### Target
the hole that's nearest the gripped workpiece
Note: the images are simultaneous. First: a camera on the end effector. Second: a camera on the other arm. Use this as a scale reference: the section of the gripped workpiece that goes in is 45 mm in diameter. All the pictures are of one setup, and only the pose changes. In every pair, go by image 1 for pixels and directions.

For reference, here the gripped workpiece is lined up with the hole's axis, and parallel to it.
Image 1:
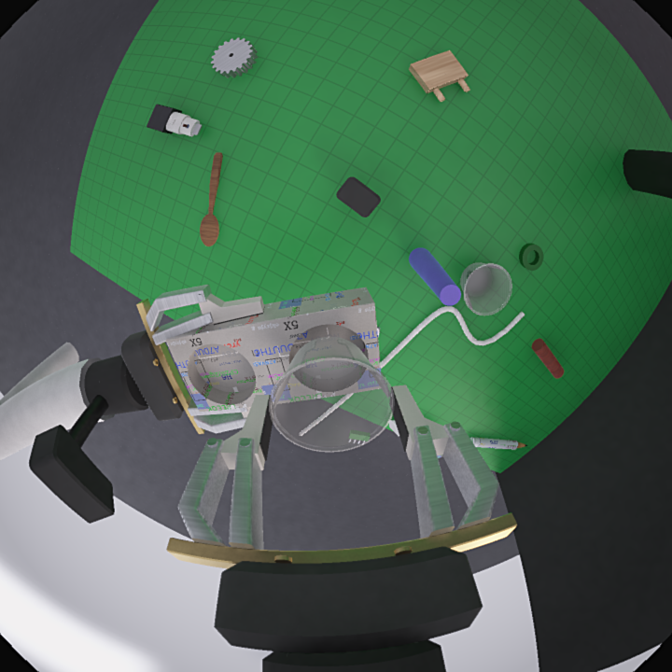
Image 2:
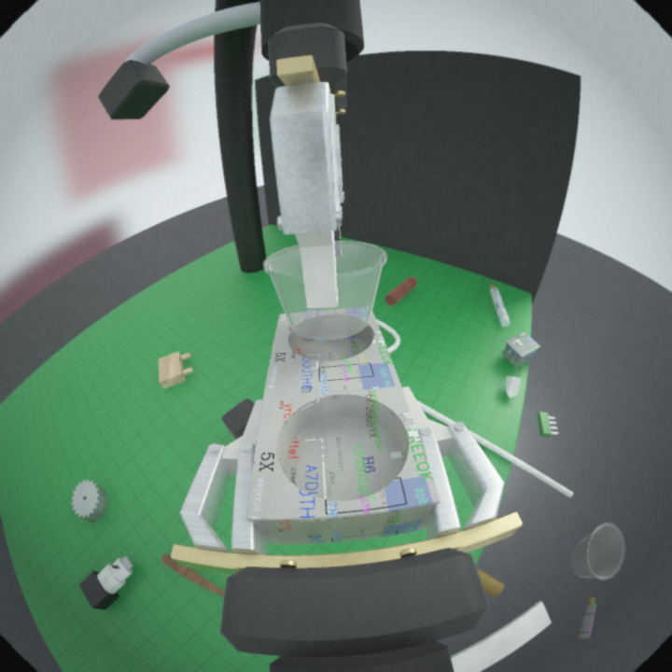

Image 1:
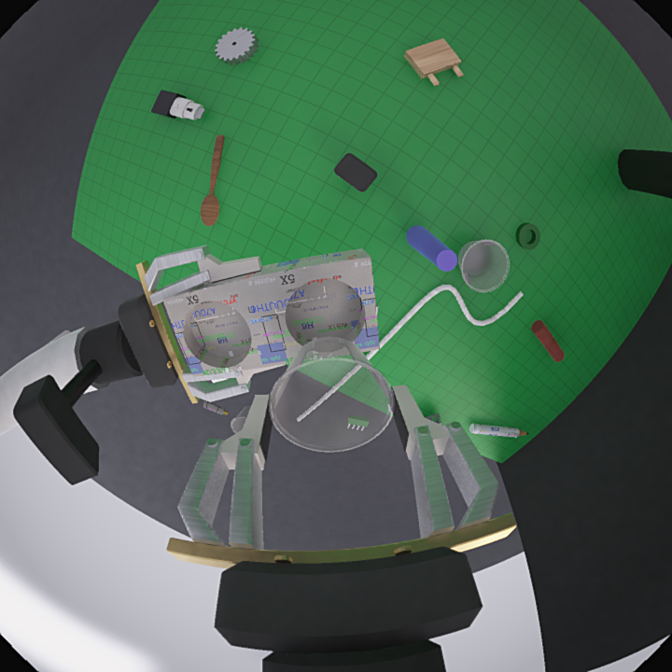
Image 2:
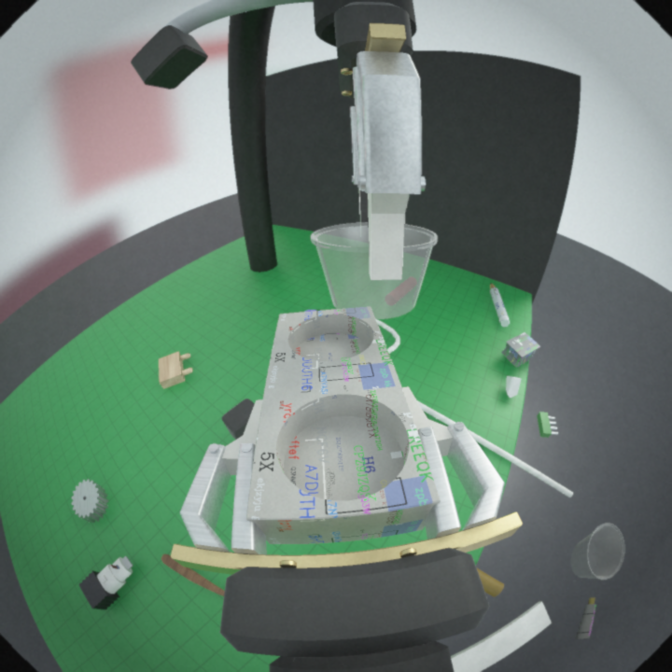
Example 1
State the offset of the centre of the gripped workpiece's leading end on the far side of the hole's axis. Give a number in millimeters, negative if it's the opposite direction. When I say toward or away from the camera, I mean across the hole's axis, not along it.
+25
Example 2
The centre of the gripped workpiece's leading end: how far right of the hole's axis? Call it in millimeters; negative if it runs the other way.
+1
